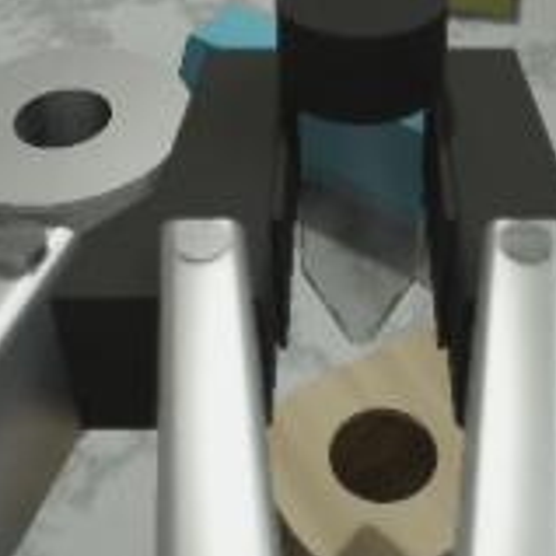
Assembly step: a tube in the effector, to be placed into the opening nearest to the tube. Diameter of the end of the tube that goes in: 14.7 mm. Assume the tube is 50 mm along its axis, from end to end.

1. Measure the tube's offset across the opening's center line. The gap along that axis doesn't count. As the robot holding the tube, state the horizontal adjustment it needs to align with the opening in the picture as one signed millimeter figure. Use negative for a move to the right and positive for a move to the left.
-3.4 mm
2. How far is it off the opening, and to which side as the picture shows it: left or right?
3.4 mm to the left
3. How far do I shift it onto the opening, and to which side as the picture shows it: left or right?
3.4 mm to the right
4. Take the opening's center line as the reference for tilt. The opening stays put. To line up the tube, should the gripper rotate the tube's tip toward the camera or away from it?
Rotate the tip 3° away from the camera.
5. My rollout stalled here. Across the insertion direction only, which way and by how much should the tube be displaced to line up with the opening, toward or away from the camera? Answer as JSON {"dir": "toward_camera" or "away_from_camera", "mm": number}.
{"dir": "toward_camera", "mm": 2.5}
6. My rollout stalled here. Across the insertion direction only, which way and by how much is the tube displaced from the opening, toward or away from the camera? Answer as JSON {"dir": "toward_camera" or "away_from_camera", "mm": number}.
{"dir": "away_from_camera", "mm": 2.5}
